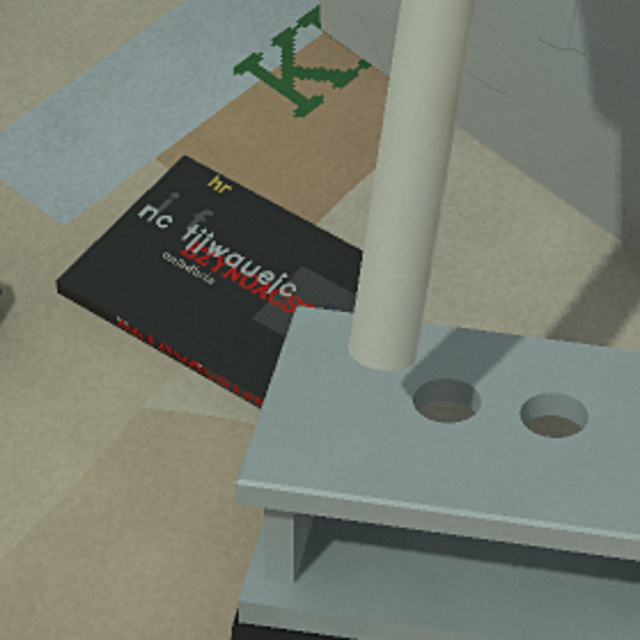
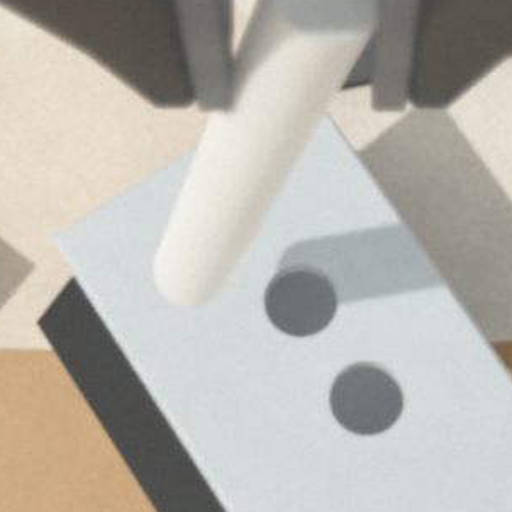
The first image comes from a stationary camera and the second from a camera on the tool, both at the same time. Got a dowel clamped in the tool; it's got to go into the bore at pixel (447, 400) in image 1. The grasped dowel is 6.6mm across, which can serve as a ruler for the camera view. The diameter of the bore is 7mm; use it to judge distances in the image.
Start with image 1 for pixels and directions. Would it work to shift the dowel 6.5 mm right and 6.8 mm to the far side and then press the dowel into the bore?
No. Swing the dowel's rear end 6° left and 8° to the near side, pivoting on its tip. Then make that move, and slide it straight in.
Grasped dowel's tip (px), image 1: [382, 352]
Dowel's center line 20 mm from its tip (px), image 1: [411, 170]
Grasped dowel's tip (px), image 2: [191, 270]
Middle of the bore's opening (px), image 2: [300, 300]
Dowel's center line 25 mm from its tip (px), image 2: [227, 196]
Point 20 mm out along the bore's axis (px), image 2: [297, 251]
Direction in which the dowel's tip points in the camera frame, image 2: [-0.17, 0.26, 0.95]
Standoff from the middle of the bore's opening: 11.7 mm
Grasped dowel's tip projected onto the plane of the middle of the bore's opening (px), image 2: [200, 297]
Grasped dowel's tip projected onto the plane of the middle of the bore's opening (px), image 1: [380, 442]

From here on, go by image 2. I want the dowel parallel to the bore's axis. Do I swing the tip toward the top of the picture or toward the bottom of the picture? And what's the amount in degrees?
0°

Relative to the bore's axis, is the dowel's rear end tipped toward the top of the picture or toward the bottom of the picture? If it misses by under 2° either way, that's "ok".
ok

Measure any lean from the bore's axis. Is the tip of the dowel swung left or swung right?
It's swung left.

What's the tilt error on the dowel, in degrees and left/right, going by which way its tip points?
10° left
